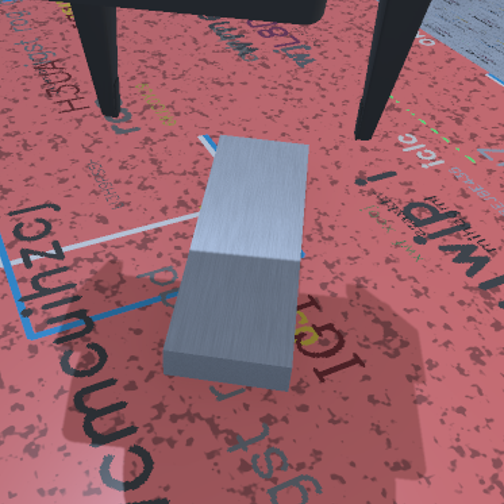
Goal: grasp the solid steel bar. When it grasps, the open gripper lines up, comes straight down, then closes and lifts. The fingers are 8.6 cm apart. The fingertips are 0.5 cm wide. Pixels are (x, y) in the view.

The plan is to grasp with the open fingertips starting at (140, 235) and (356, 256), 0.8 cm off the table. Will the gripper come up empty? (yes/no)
no
